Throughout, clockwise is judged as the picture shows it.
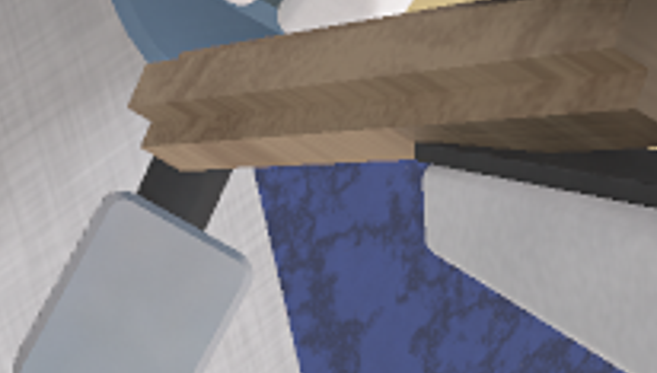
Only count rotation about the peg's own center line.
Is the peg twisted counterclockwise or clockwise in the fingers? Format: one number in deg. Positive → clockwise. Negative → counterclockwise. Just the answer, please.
31
